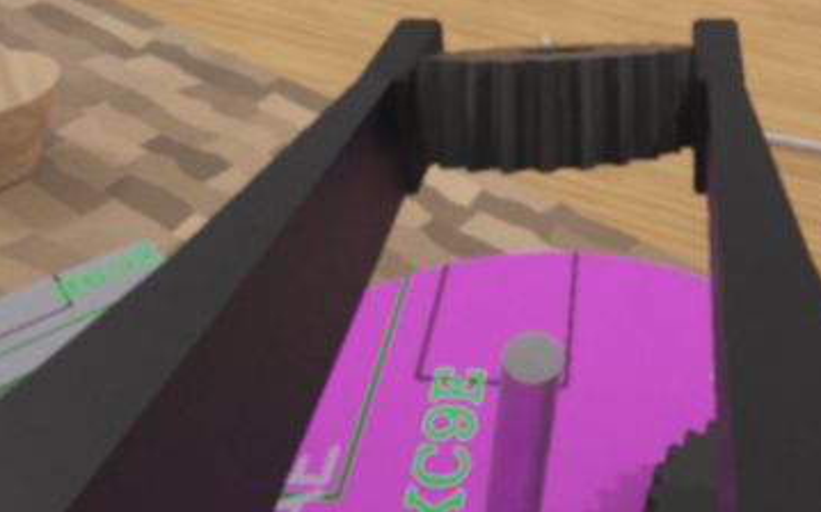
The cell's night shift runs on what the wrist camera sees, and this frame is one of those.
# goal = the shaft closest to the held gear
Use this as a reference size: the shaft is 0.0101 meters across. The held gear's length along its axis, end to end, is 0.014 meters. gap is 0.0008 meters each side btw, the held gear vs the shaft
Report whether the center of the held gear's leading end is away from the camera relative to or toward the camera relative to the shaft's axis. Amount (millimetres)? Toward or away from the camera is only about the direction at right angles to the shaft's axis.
Toward, 1.9 mm

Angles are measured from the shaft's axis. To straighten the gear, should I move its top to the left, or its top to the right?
Top to the right

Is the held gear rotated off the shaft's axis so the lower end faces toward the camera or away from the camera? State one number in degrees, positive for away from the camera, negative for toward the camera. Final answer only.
-26

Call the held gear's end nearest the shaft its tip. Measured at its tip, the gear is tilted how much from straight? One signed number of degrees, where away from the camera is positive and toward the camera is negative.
-26°

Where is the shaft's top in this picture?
[533, 356]

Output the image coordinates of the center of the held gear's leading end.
[559, 145]

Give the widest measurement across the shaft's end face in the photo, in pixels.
61 px

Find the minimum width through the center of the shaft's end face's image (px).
51 px

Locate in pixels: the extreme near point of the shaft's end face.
[529, 383]

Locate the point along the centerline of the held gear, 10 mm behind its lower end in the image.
[558, 77]

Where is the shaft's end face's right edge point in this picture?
[563, 358]

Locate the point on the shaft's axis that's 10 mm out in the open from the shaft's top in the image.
[539, 307]

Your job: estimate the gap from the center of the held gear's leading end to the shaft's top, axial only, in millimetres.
42.0 mm

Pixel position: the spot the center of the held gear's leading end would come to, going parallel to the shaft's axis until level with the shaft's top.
[530, 366]

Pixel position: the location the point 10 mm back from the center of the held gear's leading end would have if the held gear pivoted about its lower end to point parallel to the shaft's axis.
[566, 87]
